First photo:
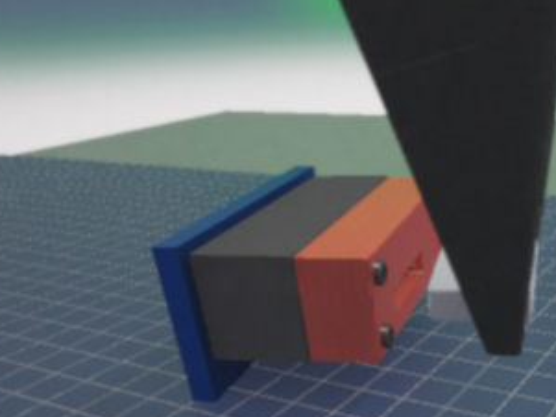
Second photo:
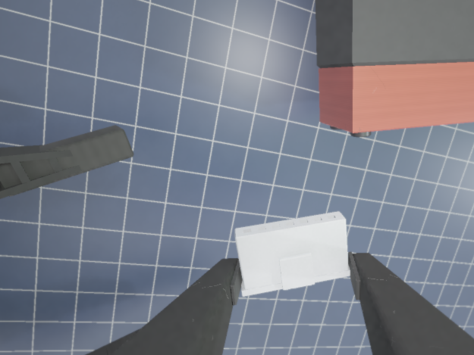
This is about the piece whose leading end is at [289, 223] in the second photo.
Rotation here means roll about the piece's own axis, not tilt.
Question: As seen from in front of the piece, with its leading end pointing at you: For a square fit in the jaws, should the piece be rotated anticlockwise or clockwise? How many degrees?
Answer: 10 degrees clockwise

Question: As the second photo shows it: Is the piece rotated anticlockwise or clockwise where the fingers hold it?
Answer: anticlockwise

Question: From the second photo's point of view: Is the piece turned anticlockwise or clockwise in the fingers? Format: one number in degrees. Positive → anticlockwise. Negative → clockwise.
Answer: 10
